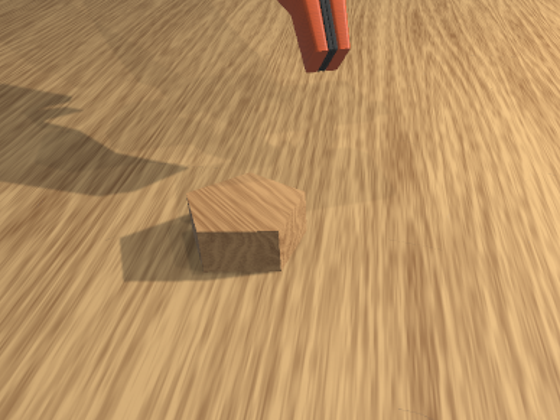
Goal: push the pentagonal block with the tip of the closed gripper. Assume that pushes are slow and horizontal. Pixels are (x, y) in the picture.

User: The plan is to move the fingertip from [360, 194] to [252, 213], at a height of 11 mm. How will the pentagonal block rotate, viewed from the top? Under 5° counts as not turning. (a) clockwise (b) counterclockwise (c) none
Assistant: c
